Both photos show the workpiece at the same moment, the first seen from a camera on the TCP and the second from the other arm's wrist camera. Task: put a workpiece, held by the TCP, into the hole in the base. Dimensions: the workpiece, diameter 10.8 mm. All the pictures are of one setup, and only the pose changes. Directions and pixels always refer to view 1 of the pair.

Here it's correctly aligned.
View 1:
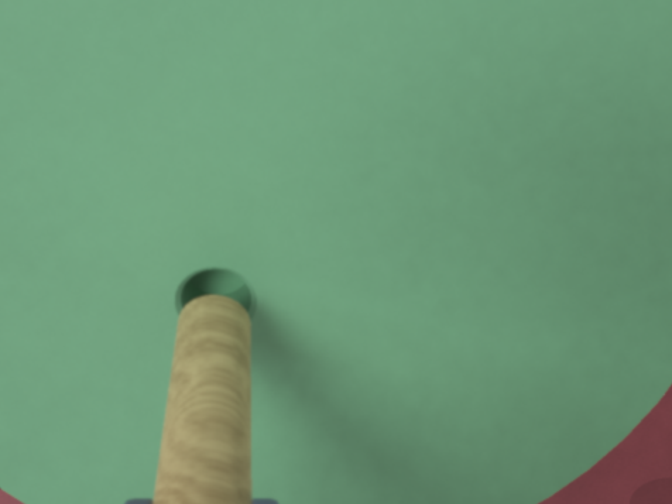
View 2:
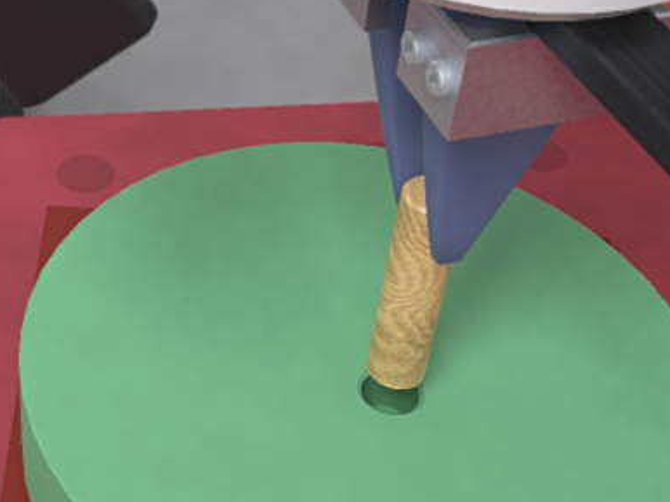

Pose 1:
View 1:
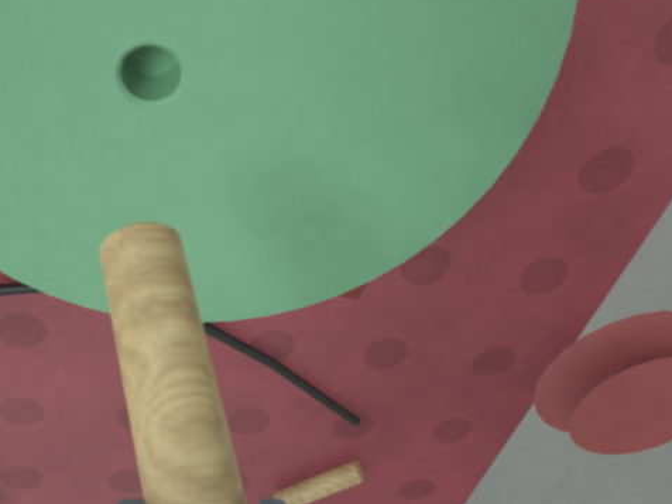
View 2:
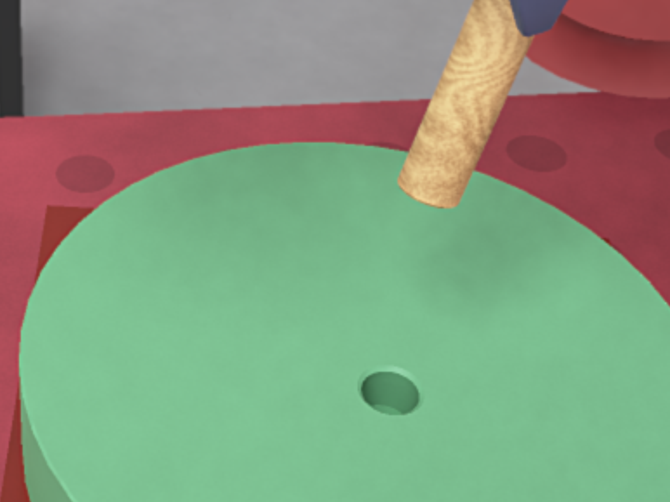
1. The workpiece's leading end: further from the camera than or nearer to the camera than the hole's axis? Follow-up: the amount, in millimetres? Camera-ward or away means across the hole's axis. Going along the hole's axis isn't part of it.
nearer, 2.1 mm
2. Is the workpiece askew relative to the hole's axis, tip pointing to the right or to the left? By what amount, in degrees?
left, 11.0°
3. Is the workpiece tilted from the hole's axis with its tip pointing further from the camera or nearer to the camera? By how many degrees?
nearer, 18.0°
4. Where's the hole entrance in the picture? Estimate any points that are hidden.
(150, 76)
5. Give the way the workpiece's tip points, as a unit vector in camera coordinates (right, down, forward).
[-0.24, -0.85, 0.47]
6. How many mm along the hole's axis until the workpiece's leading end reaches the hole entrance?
51.6 mm

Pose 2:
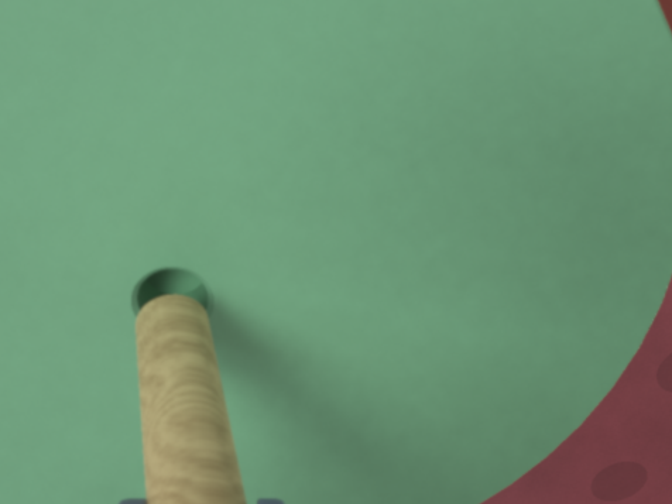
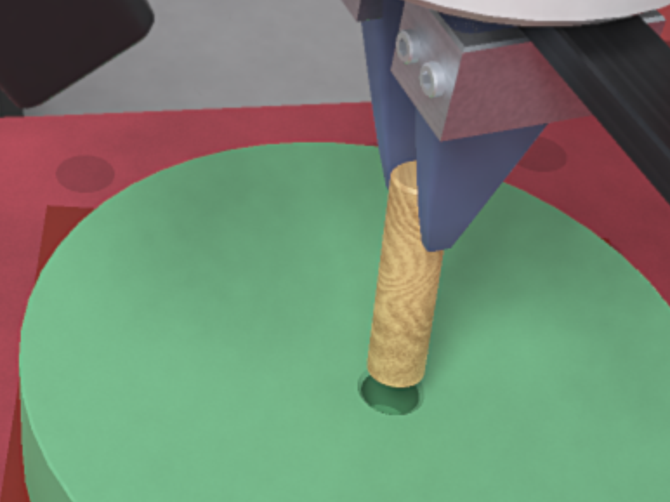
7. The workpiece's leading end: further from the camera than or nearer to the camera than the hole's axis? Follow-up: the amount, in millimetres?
0.0 mm
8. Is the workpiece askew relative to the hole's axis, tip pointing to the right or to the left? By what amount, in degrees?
left, 6.5°
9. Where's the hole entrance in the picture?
(172, 302)
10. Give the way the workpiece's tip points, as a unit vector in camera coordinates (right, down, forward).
[-0.16, -0.52, 0.84]
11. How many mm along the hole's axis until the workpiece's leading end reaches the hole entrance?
5.5 mm

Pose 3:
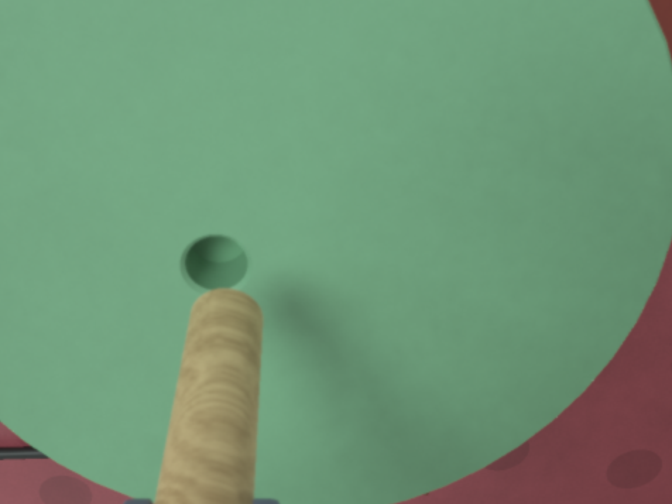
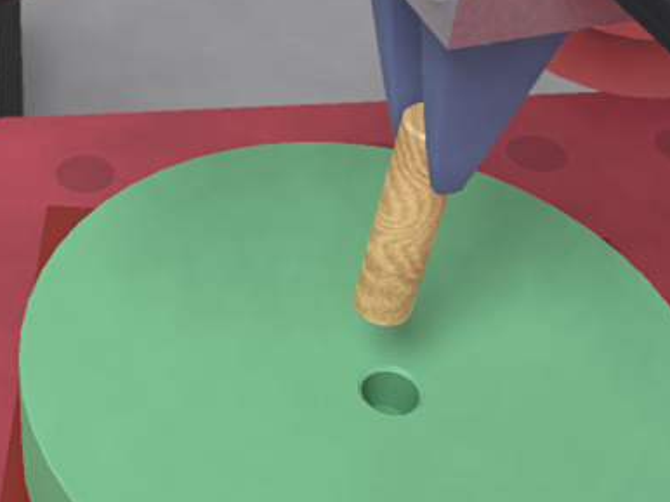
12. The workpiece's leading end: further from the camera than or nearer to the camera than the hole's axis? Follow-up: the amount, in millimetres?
nearer, 4.3 mm
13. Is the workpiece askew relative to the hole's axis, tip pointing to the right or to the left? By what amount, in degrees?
right, 2.7°
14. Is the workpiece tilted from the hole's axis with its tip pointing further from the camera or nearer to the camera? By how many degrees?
nearer, 2.4°
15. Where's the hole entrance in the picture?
(216, 266)
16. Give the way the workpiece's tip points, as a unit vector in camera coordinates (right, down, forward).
[0.05, -0.55, 0.83]
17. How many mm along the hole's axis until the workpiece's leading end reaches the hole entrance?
21.7 mm
